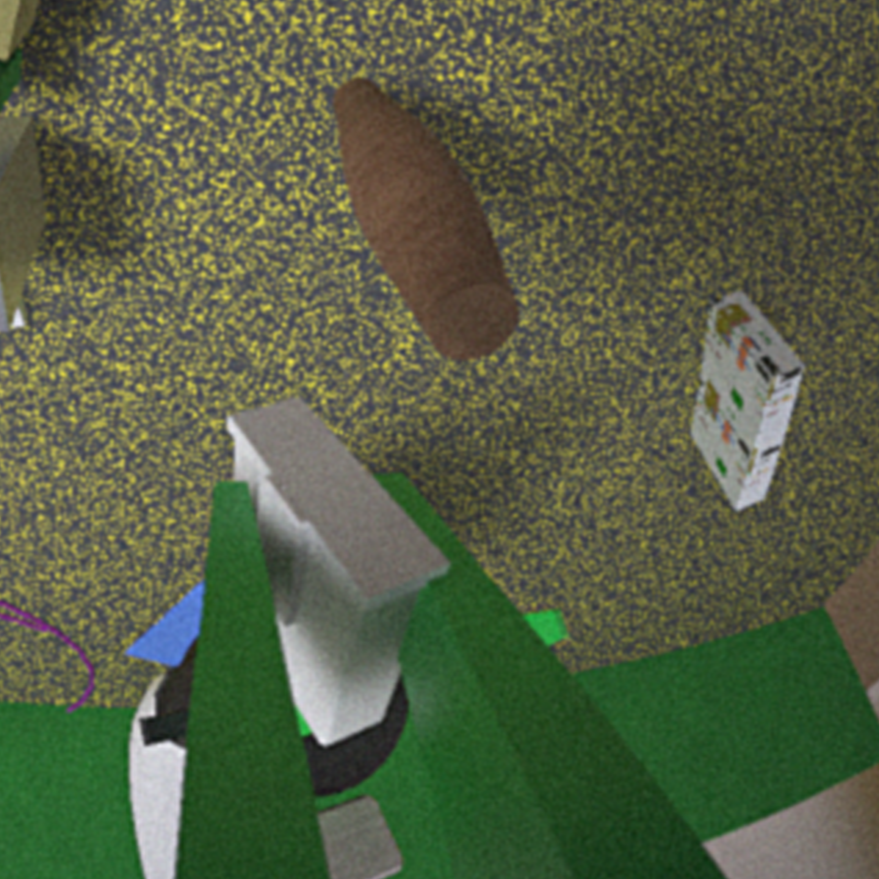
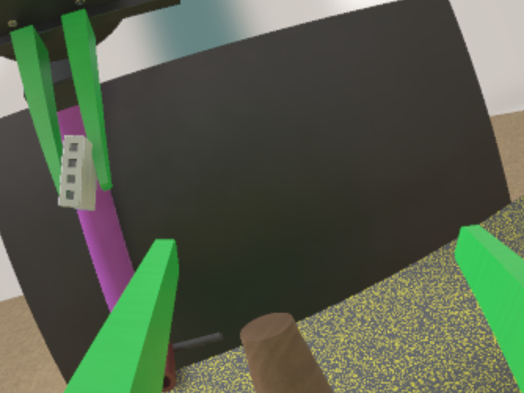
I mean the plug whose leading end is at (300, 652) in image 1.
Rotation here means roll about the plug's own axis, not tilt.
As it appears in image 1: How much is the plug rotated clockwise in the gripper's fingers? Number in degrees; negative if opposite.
-20
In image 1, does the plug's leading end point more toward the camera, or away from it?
away
